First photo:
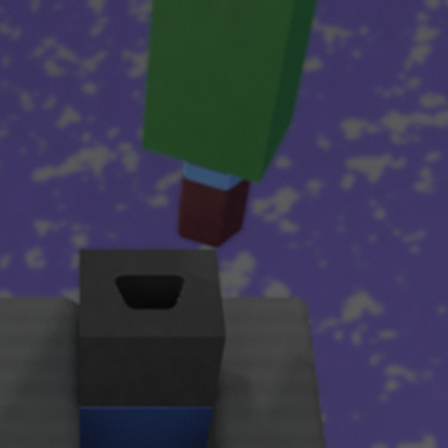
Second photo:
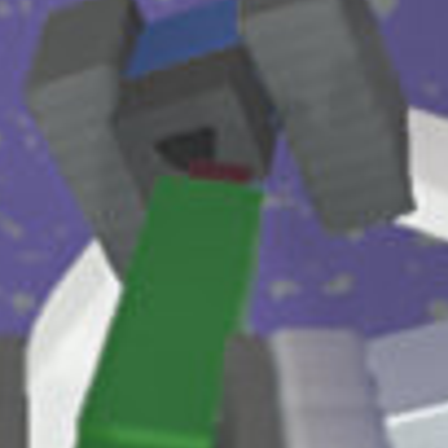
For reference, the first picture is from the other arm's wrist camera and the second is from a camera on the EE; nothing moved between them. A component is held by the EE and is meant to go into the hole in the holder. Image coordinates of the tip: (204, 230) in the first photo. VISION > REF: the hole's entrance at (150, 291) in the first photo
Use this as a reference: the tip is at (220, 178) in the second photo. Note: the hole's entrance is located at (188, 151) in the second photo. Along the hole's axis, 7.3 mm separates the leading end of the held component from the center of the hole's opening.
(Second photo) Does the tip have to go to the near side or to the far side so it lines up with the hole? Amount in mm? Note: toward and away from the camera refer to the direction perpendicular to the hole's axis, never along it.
far side, 1.9 mm
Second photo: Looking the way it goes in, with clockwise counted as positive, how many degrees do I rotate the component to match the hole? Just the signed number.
-25
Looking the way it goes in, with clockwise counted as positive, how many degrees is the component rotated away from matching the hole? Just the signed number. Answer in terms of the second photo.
+25
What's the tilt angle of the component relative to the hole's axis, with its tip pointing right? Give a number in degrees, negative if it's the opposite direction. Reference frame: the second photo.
+1
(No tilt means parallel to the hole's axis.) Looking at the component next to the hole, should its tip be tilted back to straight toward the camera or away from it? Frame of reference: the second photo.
Its tip should be tilted back toward the camera.
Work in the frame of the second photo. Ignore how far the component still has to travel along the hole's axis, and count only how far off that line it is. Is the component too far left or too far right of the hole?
right
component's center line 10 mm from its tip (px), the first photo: (219, 122)
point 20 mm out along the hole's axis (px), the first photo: (166, 93)
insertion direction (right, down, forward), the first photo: [-0.01, 0.58, 0.82]
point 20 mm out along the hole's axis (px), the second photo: (159, 260)
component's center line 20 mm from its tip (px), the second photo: (192, 284)
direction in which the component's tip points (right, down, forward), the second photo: [0.16, -0.43, 0.89]
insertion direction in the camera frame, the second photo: [0.15, -0.48, 0.87]
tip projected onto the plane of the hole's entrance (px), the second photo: (229, 141)
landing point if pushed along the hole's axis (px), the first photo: (195, 293)
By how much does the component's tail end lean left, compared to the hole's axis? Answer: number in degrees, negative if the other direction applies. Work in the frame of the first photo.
0
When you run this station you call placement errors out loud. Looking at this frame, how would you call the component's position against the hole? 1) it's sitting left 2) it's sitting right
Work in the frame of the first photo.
2
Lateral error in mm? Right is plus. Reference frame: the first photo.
3.8 mm
